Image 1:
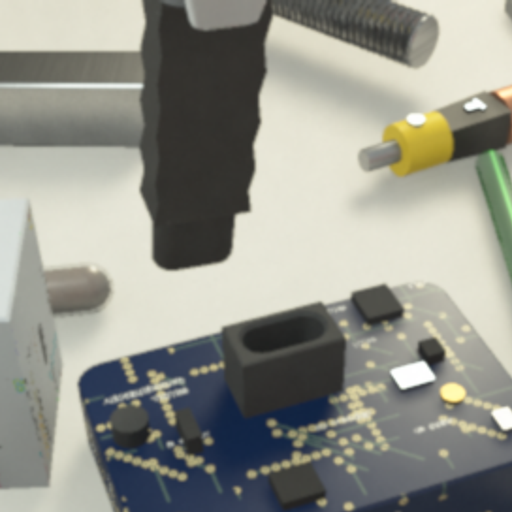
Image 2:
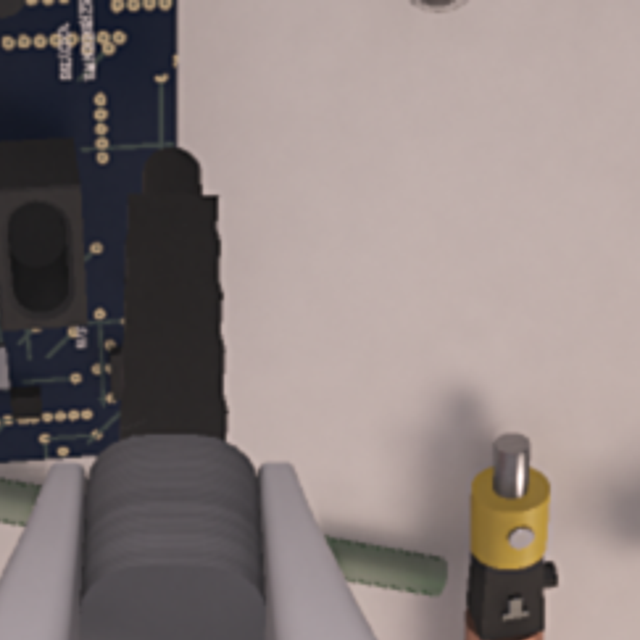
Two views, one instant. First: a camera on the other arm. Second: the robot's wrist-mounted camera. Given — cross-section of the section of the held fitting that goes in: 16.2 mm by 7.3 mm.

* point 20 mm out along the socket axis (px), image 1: (283, 247)
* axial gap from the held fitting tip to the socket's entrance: 9.7 mm
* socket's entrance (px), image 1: (283, 331)

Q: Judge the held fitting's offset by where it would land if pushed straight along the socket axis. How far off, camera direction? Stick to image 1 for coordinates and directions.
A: 12.2 mm too far from the camera.

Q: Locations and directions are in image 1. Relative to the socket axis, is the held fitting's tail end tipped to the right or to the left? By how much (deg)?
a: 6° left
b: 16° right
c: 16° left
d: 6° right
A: d

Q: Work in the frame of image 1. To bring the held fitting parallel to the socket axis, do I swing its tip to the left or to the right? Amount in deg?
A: right, 6°
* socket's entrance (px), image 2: (39, 261)

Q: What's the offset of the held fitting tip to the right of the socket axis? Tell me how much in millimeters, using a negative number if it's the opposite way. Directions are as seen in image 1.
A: -17.2

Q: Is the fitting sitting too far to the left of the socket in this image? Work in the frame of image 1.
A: Yes
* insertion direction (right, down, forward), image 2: [-0.11, -0.68, 0.72]
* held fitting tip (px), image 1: (191, 255)
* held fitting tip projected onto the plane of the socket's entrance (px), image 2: (162, 167)
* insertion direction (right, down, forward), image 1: [0.02, 0.67, 0.74]
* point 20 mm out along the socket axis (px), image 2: (46, 341)

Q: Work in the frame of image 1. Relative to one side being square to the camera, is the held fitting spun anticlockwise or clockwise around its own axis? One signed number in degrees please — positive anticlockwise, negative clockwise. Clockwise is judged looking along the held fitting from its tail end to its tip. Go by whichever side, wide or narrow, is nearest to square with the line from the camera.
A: +19
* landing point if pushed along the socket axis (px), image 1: (194, 294)
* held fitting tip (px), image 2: (171, 202)

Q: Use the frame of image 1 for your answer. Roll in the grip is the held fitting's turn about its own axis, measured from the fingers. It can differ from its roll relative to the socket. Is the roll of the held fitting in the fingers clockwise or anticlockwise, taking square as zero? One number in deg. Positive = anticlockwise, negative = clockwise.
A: -1
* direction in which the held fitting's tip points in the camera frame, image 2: [0.00, -0.74, 0.67]
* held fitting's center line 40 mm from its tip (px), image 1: (202, 74)

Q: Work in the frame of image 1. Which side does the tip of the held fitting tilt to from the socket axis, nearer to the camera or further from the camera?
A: further

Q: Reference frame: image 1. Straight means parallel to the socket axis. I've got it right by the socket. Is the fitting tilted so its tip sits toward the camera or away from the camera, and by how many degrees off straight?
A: Tip away from the camera, 5°
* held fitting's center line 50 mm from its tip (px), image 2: (171, 466)
